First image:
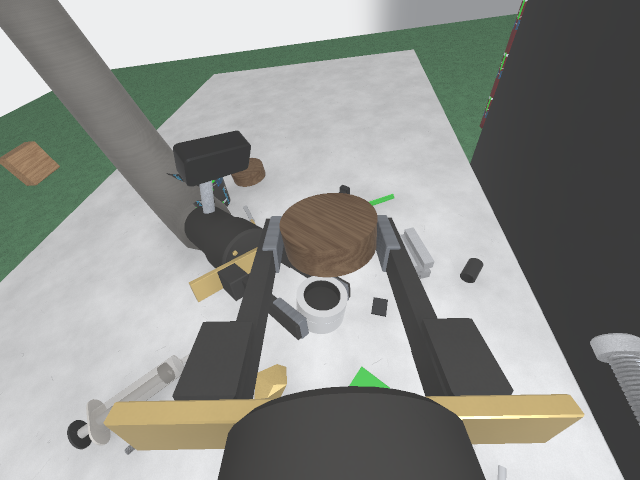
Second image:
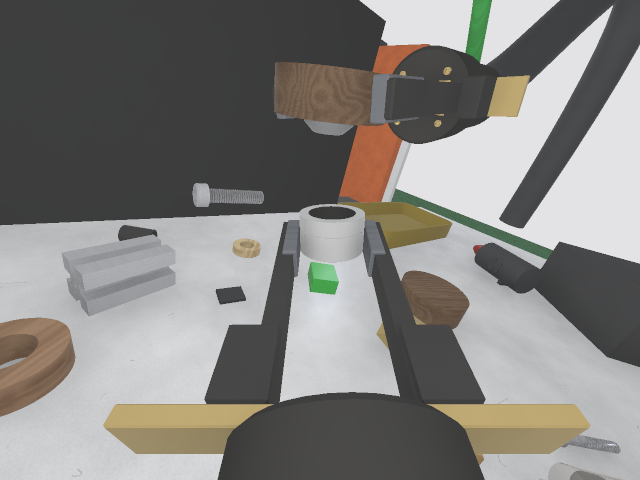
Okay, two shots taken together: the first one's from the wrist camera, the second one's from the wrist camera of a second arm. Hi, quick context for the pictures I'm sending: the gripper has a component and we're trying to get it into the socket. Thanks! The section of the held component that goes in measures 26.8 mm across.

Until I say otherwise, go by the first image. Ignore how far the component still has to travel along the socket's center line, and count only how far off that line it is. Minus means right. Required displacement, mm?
3.4 mm
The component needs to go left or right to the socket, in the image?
Left
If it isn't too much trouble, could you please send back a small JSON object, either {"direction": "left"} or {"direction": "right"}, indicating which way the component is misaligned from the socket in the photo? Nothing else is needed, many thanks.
{"direction": "right"}
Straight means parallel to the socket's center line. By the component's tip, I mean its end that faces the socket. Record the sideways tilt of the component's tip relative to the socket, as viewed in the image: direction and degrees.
Right, 10°
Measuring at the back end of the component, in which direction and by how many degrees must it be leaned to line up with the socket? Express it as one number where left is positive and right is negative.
-10°
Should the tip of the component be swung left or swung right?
It should be swung left.
